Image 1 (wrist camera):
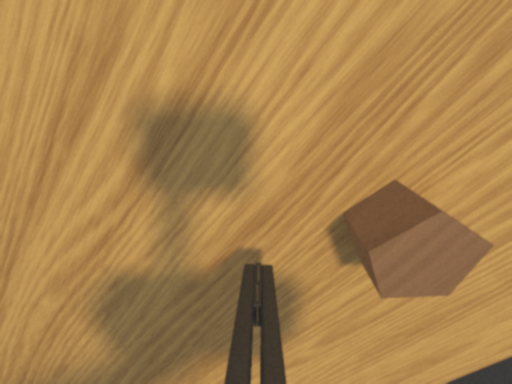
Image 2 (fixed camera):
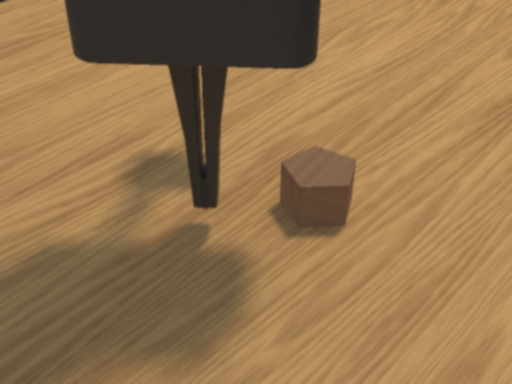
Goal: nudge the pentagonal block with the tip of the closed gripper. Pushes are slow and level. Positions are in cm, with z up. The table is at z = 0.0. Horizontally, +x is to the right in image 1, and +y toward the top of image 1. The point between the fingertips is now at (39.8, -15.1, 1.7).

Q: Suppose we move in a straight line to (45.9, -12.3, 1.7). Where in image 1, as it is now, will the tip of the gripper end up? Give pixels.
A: (402, 228)

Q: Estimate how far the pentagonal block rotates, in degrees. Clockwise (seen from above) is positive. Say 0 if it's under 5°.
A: 33
